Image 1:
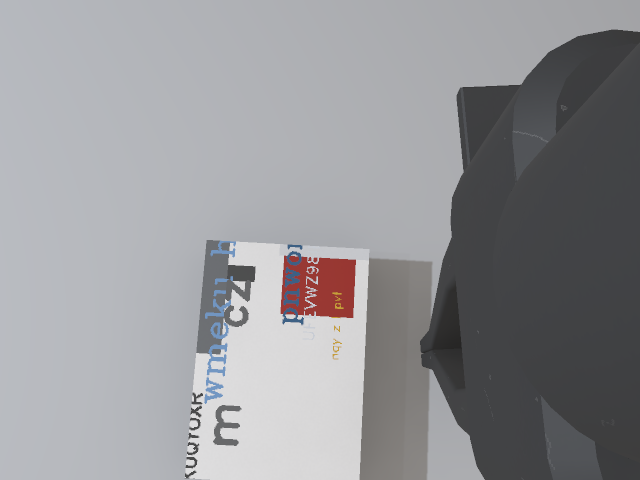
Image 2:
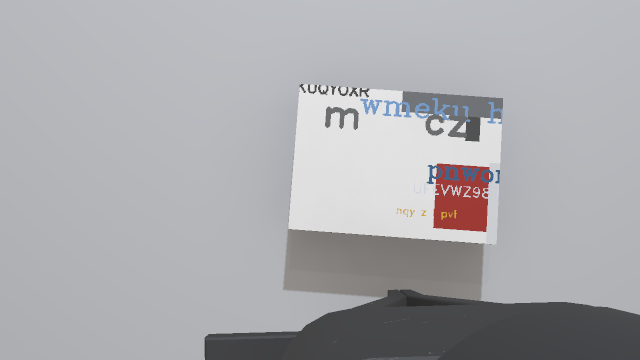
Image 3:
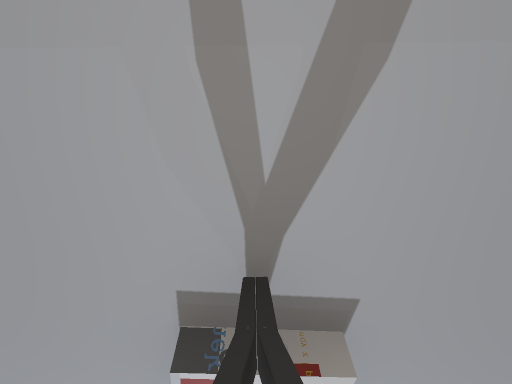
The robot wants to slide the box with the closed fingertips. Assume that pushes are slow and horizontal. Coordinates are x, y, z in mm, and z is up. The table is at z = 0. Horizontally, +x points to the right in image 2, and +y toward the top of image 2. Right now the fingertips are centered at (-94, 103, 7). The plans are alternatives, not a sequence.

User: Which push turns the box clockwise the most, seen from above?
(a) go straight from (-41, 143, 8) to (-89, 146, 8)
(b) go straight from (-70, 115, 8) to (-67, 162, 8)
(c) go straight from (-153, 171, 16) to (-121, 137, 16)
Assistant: (a)

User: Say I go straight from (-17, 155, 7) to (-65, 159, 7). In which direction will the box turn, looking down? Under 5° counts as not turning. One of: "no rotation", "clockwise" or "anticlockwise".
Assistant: no rotation

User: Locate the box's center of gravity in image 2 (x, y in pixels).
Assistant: (393, 166)

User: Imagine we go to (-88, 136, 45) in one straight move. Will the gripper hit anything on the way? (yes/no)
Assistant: no

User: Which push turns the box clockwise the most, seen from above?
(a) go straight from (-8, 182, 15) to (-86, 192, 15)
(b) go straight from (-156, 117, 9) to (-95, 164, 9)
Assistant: (b)

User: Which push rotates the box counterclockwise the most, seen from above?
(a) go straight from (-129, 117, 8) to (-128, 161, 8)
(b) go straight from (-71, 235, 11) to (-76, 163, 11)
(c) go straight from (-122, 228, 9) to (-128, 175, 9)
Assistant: (c)
